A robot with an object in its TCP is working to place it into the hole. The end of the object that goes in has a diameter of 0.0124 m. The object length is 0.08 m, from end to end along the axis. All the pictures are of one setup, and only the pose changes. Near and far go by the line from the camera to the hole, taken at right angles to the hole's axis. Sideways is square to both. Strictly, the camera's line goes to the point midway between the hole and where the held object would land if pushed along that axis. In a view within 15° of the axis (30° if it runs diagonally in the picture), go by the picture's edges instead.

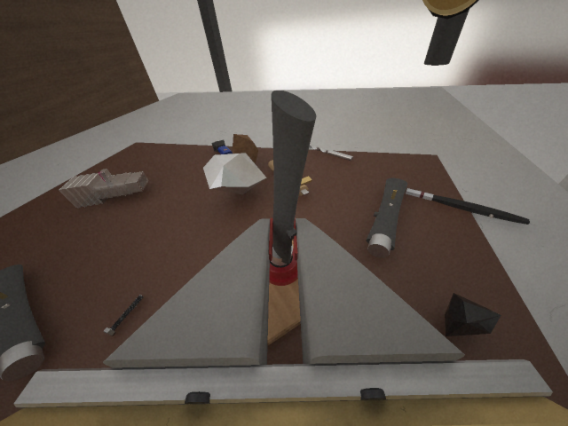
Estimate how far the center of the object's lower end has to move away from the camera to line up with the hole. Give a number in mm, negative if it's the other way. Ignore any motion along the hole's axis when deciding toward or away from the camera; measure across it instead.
+1.5
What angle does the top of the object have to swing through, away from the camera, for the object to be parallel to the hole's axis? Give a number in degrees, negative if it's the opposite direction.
+12
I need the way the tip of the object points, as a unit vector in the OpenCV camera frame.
[-0.05, 0.61, 0.79]

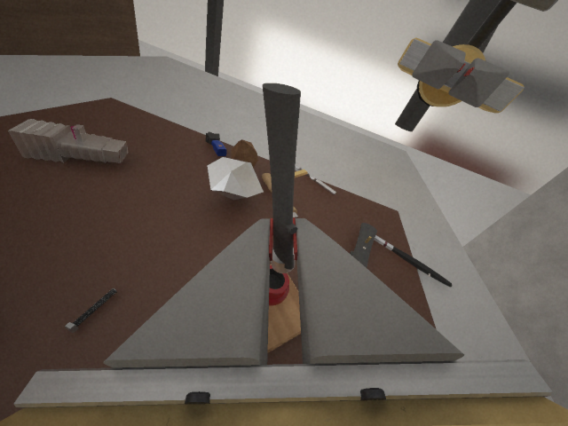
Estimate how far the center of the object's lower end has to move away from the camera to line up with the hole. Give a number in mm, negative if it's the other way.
+3.0
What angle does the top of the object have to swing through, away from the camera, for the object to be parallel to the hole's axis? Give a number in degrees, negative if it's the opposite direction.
+7
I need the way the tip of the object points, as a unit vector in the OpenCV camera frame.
[0.01, 0.75, 0.66]

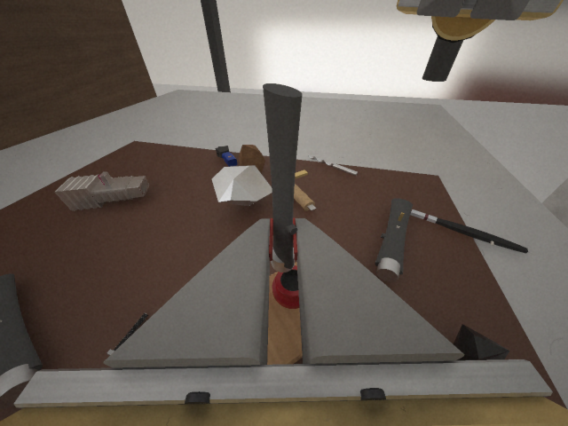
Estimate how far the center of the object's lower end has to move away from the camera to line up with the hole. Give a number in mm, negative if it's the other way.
-2.6
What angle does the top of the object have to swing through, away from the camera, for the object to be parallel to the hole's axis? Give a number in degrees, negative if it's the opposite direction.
+1
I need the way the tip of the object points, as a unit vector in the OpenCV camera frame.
[0.00, 0.73, 0.68]

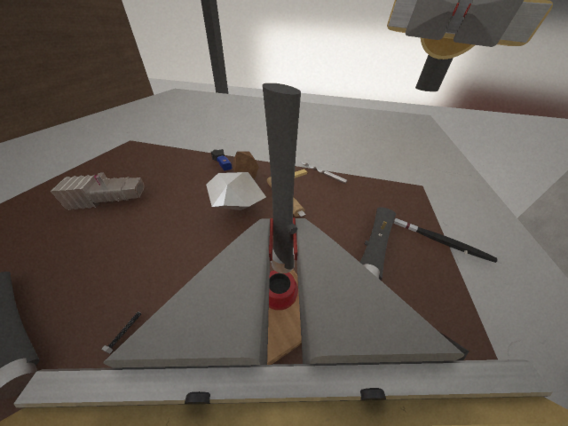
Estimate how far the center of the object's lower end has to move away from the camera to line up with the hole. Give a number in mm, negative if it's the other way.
+1.2
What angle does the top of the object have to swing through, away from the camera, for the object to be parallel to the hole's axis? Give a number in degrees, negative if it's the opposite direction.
0
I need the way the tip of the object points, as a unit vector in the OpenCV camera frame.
[0.01, 0.75, 0.66]
